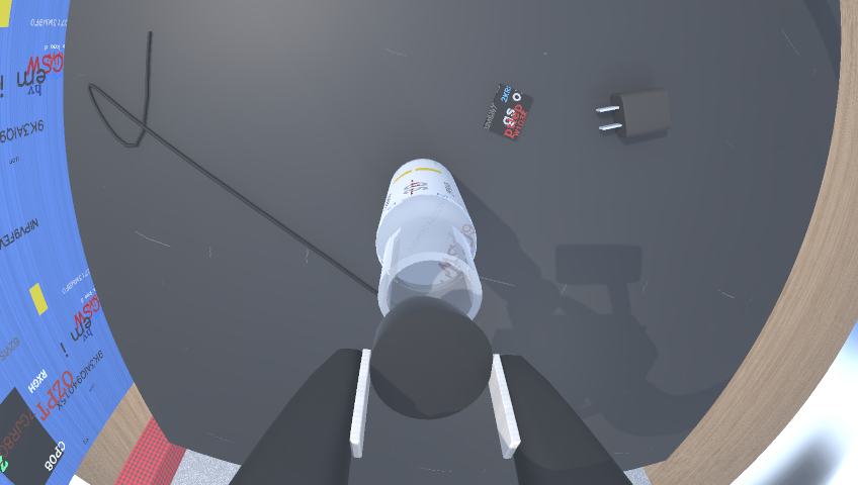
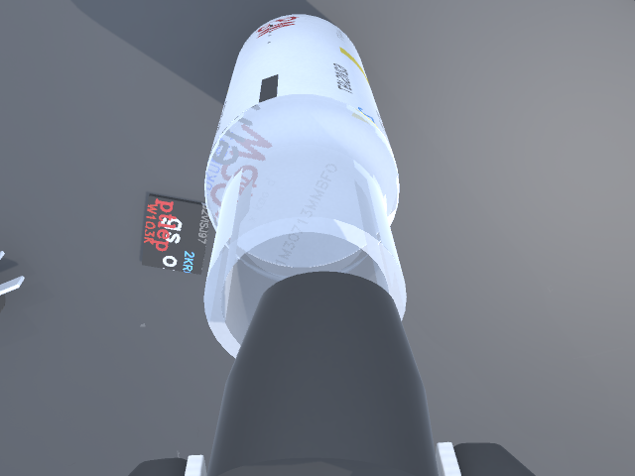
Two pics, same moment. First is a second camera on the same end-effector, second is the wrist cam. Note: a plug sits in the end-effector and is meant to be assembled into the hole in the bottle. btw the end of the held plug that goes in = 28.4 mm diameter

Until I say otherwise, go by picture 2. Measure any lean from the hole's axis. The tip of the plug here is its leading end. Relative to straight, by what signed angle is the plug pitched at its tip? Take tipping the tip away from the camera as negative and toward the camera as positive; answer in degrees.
+18°
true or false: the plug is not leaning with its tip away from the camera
true
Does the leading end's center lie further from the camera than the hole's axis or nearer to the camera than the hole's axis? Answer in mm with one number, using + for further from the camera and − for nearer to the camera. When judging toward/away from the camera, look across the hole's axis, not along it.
-5
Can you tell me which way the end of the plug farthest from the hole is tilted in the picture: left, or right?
Left
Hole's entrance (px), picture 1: (430, 299)
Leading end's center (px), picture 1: (419, 328)
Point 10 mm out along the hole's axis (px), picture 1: (431, 316)
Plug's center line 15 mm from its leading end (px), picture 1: (425, 346)
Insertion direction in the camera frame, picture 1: [-0.04, -0.41, 0.91]
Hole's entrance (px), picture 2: (305, 304)
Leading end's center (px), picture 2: (326, 314)
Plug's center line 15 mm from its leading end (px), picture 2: (324, 402)
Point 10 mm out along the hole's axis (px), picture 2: (306, 342)
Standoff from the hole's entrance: 10 mm
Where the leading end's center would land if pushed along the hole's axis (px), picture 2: (324, 279)
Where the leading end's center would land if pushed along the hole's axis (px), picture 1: (419, 310)
